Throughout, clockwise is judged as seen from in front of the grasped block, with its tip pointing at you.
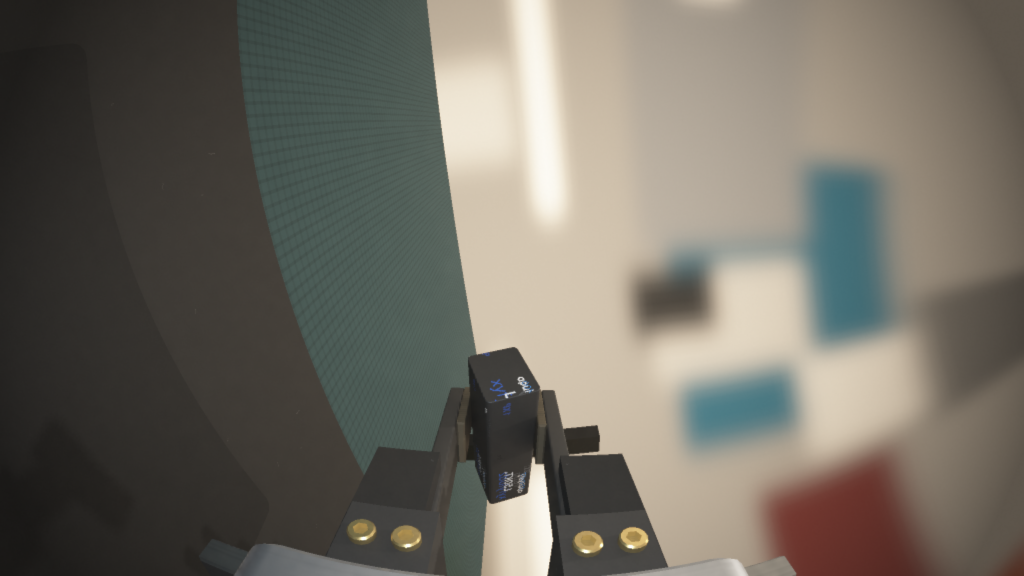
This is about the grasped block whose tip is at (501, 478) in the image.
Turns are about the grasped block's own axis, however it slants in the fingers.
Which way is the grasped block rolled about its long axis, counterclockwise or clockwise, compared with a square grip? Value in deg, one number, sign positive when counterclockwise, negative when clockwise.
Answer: -20.6
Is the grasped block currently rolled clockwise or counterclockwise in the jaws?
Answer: Clockwise
